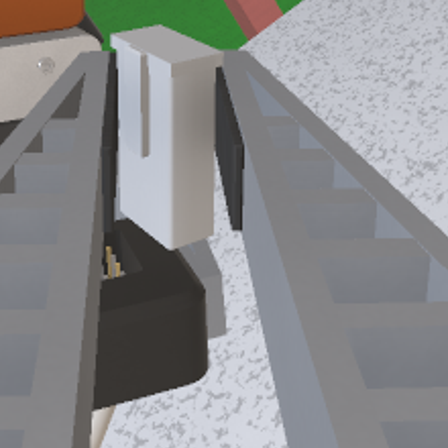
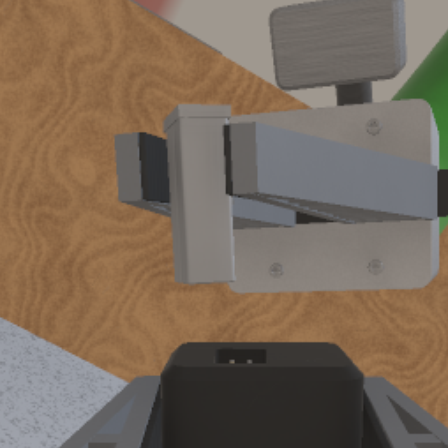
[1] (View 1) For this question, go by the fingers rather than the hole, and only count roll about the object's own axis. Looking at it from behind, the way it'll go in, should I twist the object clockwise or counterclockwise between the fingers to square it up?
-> clockwise
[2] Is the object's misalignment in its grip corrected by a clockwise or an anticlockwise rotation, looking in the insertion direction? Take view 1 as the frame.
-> Clockwise
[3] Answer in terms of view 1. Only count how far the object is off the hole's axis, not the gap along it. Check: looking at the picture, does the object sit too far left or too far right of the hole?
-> Too far right
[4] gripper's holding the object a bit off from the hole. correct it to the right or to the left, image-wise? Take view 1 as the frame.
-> to the left
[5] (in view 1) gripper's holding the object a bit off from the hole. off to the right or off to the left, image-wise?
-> to the right
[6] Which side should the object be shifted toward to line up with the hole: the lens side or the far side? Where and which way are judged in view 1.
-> the far side
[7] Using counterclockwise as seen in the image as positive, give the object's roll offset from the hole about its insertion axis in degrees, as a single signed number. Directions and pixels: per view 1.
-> 14.6
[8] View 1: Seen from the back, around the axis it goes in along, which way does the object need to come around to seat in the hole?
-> Clockwise
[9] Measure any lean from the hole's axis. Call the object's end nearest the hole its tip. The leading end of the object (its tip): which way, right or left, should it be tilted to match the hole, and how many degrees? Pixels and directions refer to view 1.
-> Right, 2.9°
